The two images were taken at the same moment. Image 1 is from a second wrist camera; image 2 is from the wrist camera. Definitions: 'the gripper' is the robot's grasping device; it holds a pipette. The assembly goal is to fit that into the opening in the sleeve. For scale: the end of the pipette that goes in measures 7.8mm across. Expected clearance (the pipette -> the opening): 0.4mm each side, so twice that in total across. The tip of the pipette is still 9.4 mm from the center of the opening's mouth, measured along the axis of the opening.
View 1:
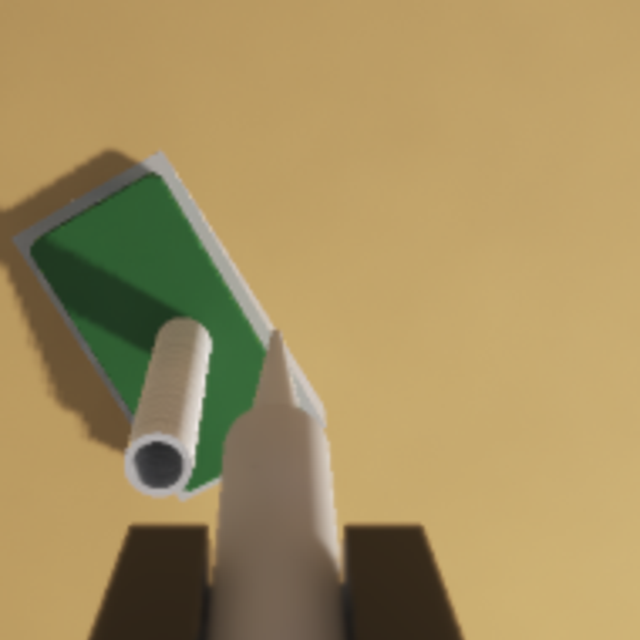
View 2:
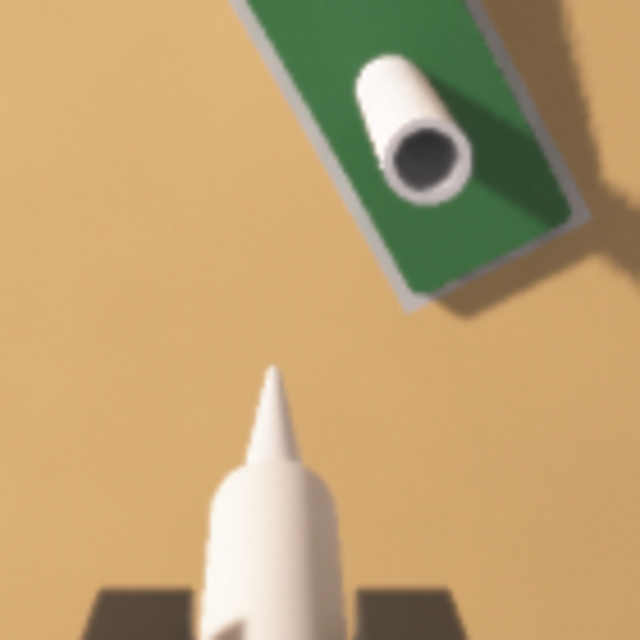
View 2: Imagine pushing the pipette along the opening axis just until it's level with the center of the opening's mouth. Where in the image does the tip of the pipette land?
[274, 350]

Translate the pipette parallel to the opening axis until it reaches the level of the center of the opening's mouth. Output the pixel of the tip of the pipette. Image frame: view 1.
[276, 315]

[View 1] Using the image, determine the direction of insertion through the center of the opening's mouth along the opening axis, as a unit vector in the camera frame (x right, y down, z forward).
[0.00, -0.45, 0.89]

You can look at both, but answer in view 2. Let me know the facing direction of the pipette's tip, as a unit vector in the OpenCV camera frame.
[0.00, -0.45, 0.89]

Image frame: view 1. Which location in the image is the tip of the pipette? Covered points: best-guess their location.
[276, 333]

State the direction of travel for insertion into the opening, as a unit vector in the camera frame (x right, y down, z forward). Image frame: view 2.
[0.00, -0.45, 0.89]

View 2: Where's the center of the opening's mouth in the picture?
[427, 160]

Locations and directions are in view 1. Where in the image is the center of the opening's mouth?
[158, 465]

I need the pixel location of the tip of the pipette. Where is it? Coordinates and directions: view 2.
[274, 372]

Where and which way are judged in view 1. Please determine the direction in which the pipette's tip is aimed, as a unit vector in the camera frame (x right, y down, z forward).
[0.00, -0.45, 0.89]

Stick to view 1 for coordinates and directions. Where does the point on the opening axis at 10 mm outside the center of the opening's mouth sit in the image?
[153, 490]

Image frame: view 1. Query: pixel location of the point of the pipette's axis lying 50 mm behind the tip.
[276, 461]

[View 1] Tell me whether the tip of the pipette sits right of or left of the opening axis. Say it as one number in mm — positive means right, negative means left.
+16

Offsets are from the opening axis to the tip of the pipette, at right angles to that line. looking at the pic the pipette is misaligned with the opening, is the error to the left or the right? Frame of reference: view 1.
to the right

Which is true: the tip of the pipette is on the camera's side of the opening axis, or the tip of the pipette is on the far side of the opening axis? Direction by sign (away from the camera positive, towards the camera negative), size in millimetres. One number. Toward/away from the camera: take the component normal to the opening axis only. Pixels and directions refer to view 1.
-28

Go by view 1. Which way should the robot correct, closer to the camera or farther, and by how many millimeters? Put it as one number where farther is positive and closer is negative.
+28 mm

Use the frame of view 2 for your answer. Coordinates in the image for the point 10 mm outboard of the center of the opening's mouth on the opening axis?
[434, 175]

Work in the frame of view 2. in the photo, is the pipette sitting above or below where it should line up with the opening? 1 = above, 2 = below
2

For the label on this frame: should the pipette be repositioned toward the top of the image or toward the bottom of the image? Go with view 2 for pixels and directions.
Top
